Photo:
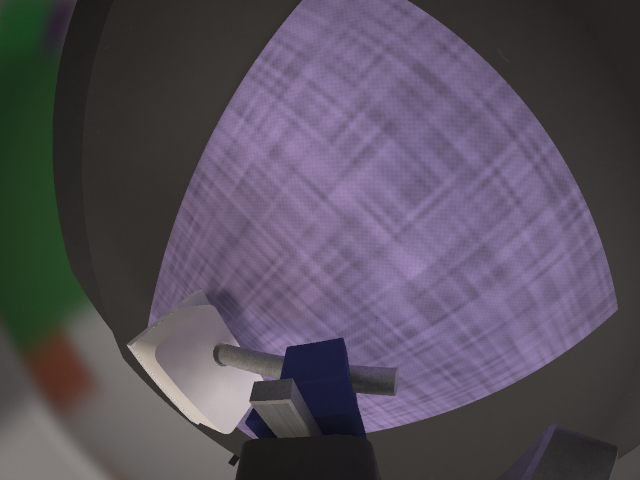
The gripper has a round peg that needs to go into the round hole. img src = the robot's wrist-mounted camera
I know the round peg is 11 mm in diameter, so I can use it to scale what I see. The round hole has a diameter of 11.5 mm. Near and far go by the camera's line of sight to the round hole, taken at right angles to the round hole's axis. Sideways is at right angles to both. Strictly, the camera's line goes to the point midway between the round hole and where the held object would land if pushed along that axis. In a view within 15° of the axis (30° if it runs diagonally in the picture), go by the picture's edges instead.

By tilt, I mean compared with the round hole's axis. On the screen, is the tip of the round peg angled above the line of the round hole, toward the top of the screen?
Yes
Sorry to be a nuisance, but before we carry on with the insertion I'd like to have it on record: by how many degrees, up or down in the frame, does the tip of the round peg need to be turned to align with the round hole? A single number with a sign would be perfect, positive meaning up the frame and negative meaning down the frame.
-7°
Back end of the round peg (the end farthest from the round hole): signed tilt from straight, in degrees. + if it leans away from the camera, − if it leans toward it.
6°
